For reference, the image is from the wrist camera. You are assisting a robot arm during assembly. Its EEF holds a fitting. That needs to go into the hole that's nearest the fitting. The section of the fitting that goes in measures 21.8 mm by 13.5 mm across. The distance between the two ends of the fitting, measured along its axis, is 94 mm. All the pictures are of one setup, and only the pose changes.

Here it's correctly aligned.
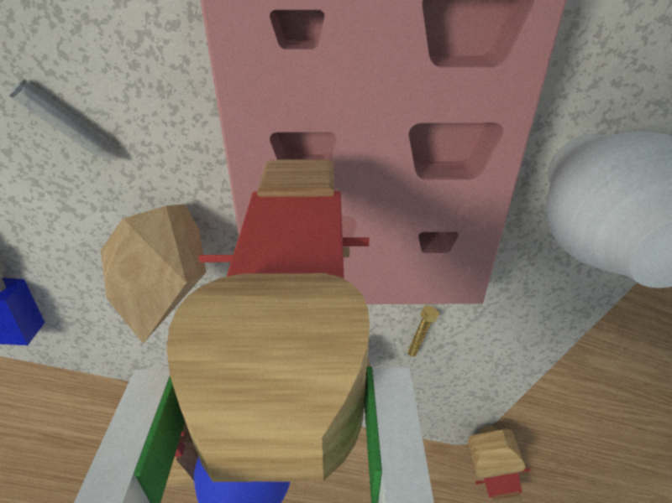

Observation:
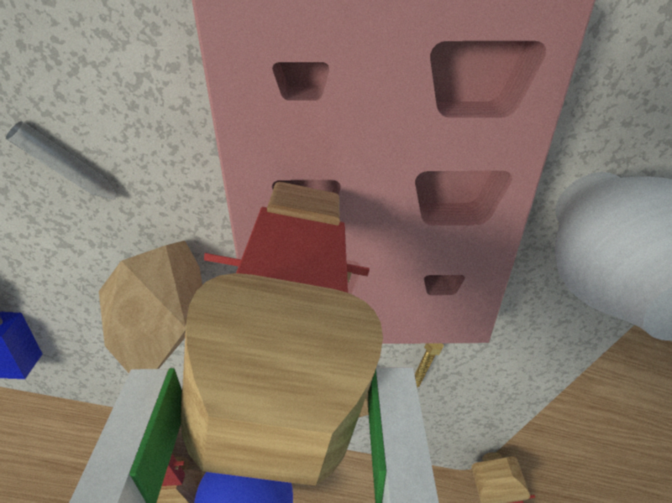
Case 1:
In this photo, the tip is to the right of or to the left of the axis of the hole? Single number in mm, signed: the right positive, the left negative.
-0.6

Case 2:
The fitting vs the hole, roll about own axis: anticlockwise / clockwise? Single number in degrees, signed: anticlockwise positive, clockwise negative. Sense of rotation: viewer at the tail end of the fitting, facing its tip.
-12

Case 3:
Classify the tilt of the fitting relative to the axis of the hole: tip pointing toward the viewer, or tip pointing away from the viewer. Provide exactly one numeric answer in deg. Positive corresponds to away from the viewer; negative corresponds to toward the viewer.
+7

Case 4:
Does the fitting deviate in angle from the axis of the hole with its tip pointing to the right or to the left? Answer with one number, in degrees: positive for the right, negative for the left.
+1

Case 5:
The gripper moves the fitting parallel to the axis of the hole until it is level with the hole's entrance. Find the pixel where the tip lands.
(305, 195)

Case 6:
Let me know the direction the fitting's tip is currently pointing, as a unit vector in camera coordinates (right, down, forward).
[0.00, -0.49, 0.87]

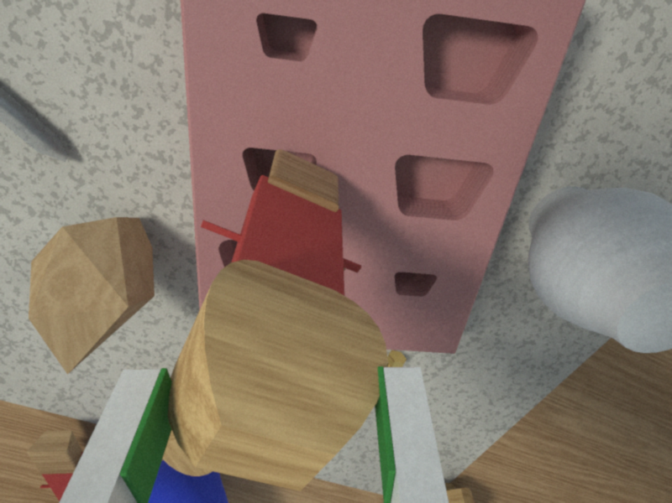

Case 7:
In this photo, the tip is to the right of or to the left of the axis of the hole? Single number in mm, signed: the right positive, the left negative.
+7.2

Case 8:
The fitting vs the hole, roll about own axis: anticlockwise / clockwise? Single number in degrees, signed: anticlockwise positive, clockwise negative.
-20

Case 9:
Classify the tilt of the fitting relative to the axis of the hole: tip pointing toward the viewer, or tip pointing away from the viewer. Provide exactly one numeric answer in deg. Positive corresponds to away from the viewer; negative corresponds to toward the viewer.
-4

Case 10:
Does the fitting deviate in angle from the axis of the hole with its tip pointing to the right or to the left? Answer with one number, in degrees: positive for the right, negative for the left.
0

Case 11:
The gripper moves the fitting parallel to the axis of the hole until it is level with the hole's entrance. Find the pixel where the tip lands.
(300, 175)

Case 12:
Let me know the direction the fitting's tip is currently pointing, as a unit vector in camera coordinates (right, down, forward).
[-0.01, -0.59, 0.81]

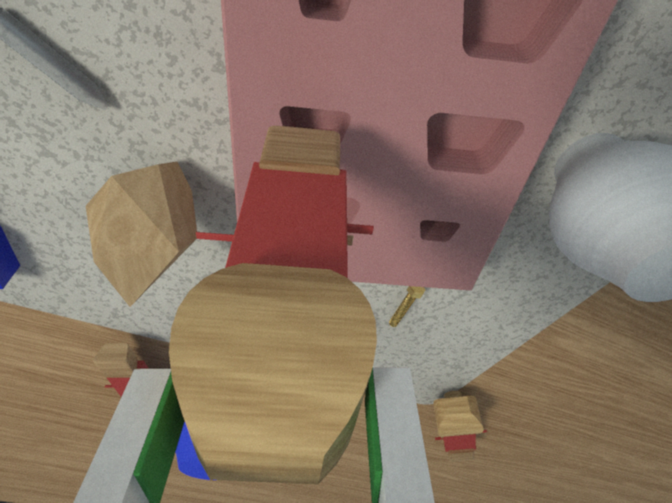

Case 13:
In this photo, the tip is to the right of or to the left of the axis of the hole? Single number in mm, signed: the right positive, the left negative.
-2.9

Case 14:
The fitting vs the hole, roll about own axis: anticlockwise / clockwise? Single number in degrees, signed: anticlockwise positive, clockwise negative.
+1

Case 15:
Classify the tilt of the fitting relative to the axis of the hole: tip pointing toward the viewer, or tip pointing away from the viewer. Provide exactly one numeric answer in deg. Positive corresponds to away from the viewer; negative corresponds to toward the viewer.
0

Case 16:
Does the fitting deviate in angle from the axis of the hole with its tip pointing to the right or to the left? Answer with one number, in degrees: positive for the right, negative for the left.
0

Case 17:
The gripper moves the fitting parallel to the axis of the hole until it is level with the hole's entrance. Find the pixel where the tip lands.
(306, 121)

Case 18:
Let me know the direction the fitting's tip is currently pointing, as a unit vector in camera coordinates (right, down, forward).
[0.01, -0.70, 0.72]
